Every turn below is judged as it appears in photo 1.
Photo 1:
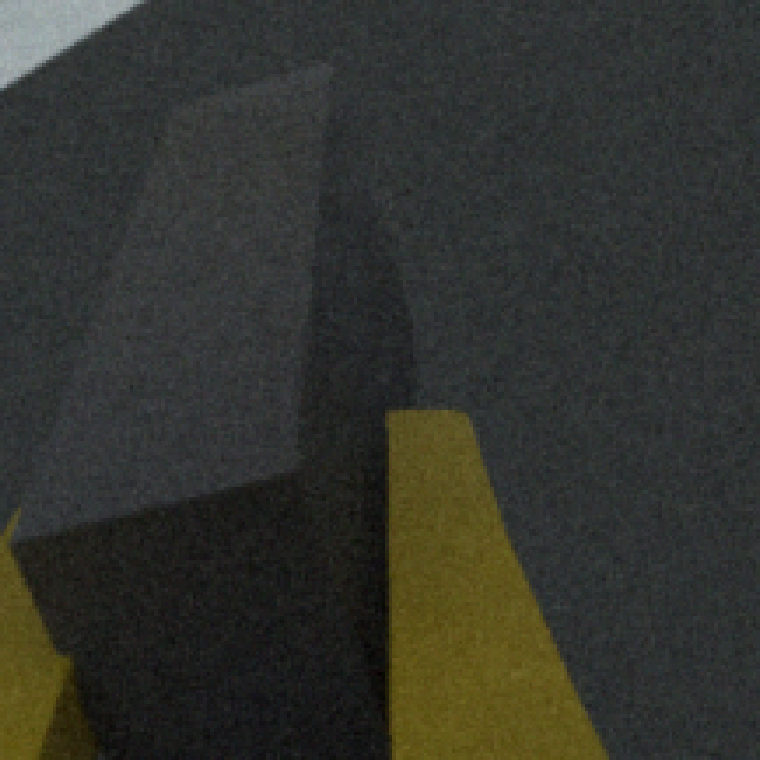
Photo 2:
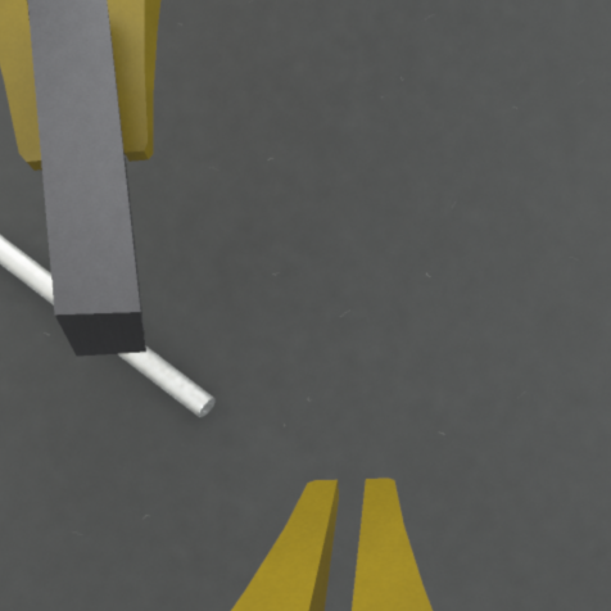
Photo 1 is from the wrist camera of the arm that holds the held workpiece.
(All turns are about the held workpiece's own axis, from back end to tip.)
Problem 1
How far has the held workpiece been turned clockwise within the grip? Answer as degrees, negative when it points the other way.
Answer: -14
